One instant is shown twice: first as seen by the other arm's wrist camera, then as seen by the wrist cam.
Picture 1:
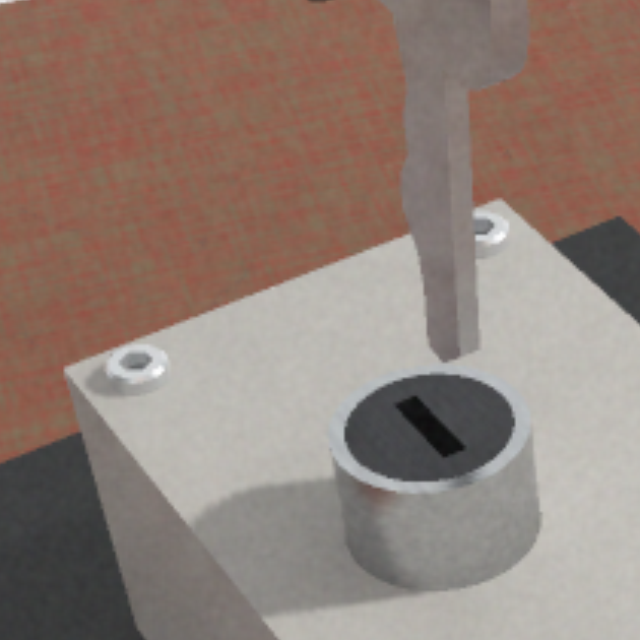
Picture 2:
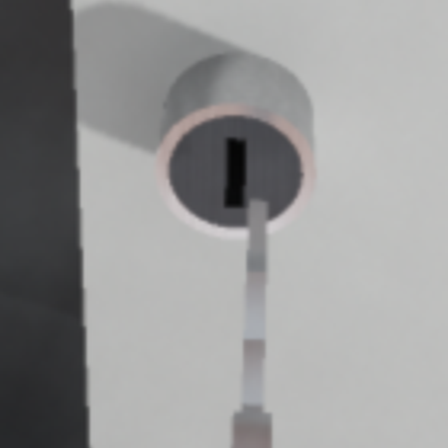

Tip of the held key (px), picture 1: (445, 350)
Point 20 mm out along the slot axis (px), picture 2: (229, 296)
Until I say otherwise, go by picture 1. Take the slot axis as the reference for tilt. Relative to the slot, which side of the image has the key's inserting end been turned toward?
Left
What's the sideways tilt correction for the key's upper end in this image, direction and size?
Left, 2.7°
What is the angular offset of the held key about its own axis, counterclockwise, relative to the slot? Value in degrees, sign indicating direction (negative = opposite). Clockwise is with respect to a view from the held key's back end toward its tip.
0.0
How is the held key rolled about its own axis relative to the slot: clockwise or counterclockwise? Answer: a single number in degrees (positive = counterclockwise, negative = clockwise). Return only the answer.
0.0
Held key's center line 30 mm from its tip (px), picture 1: (425, 40)
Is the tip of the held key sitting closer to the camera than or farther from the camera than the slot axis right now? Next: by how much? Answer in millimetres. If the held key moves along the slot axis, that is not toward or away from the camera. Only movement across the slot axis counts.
Farther, 1.3 mm
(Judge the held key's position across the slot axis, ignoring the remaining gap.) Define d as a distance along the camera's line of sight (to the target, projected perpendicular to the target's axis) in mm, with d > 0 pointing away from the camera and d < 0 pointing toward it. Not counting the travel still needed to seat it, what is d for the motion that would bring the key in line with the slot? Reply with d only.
-1.3
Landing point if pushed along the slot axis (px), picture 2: (258, 172)
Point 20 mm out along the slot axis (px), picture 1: (401, 224)
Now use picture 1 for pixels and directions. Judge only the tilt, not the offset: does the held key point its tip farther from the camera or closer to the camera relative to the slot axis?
Farther
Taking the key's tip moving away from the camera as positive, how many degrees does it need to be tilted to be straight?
-6.6°
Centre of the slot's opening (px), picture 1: (429, 426)
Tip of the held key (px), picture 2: (258, 210)
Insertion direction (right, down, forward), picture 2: [0.06, -0.40, 0.91]
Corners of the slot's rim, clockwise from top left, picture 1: (393, 405), (415, 395), (466, 449), (443, 458)
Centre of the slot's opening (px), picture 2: (235, 173)
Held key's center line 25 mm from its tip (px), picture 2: (252, 414)
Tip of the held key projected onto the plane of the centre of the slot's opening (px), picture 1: (453, 414)
